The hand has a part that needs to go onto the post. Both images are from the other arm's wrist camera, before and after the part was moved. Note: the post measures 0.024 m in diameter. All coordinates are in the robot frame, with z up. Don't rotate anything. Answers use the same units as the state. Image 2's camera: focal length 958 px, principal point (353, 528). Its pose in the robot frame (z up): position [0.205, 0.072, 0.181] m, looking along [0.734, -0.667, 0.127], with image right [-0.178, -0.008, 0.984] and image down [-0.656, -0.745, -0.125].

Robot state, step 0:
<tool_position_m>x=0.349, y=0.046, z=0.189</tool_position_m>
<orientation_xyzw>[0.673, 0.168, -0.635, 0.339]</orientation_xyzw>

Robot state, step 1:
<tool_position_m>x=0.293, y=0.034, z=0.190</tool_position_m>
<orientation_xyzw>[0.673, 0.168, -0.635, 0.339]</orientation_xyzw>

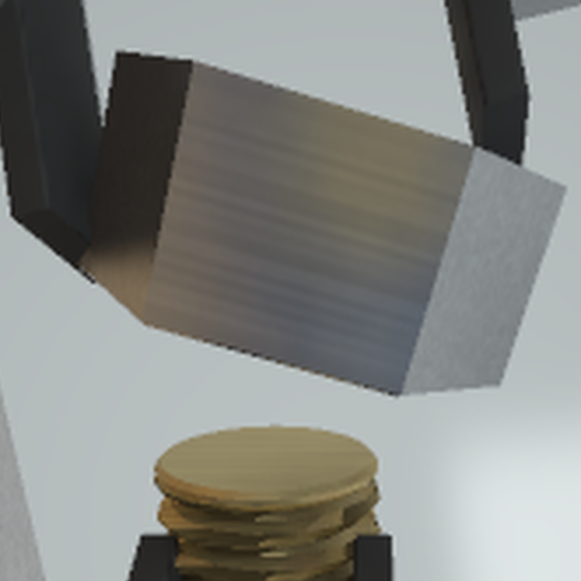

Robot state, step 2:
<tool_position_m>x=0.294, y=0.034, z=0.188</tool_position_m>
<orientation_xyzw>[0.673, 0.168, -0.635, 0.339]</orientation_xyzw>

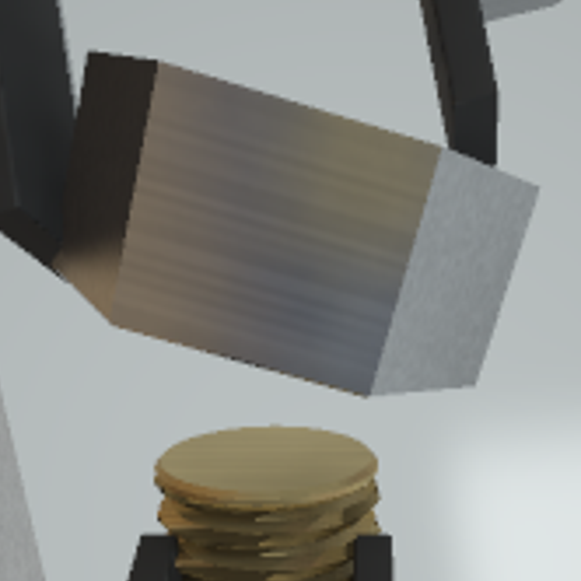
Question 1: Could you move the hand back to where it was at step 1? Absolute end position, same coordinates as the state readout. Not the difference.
x=0.293, y=0.034, z=0.190
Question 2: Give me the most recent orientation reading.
[0.673, 0.168, -0.635, 0.339]
